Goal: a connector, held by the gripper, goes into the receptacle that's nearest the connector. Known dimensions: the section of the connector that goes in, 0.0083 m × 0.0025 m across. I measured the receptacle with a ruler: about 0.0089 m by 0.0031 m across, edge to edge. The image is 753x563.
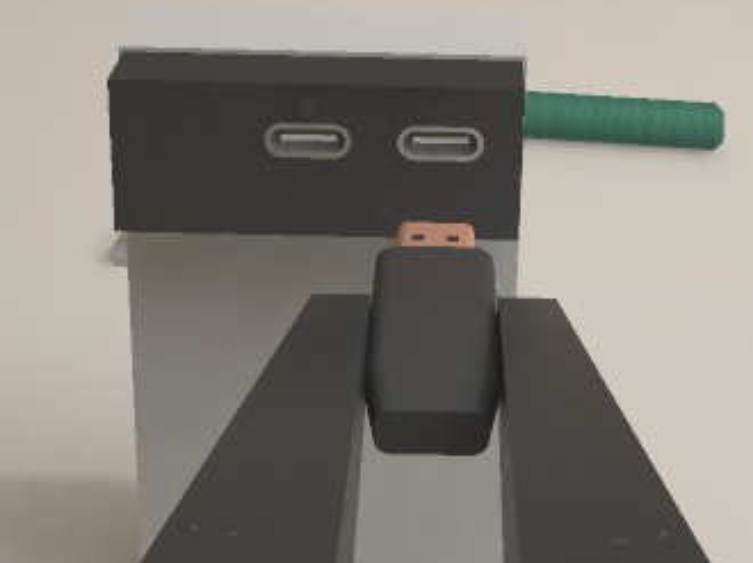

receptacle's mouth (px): (440, 143)
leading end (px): (435, 231)
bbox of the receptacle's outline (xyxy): [403, 131, 478, 156]
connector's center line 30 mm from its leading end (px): (431, 414)
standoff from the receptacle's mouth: 15.4 mm
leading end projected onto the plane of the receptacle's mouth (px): (436, 163)
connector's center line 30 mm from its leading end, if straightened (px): (431, 414)

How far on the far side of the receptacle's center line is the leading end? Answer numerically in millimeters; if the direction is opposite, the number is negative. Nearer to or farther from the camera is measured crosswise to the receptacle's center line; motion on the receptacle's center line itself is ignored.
2.5

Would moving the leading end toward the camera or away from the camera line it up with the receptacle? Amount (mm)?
toward, 2.5 mm

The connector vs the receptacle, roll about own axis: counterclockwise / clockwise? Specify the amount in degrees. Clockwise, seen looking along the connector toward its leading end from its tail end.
0°

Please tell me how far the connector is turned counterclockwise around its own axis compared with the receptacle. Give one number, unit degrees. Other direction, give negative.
0
